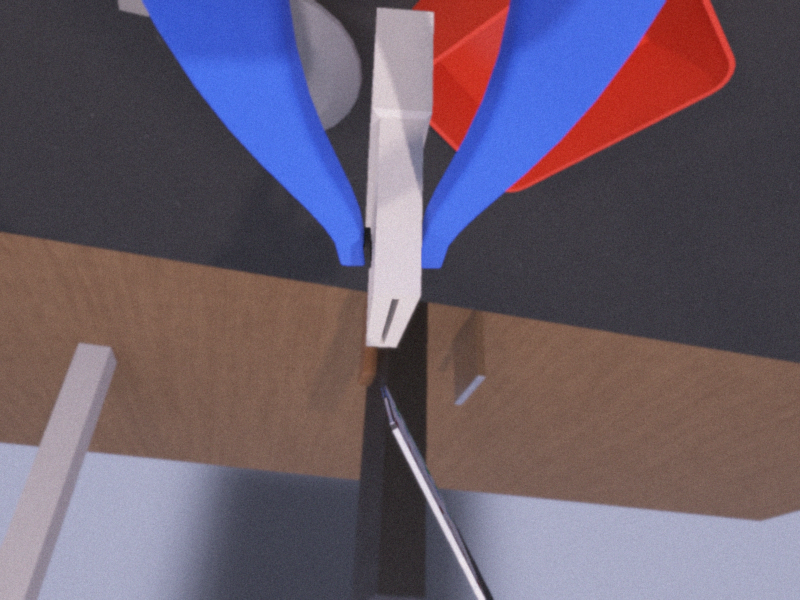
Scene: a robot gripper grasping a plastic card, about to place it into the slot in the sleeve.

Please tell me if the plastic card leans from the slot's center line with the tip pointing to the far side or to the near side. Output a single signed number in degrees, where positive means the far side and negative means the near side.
-15
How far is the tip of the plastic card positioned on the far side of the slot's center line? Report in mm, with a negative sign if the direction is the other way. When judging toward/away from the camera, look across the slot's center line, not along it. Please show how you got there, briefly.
Tip at [385, 397], slot at [387, 326]
Gap along the axis ≈ 16.7 mm
Pushed straight in, it lands at [387, 322]
Its miss has a component of 3.7 px to the near side
Scale that way ≈ 0.84 px/mm
Offset = 3.7 / 0.84 = 4.4 mm
Answer: -4.4
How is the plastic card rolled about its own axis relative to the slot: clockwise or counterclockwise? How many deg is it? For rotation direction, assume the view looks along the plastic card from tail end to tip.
counterclockwise, 4°
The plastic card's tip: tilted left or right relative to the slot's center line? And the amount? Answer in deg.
left, 29°
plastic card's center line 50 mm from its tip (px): [487, 597]
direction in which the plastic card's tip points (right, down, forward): [-0.45, -0.89, -0.03]
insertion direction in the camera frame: [0.03, -0.97, 0.23]
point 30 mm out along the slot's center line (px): [383, 459]
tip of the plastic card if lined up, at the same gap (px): [385, 398]
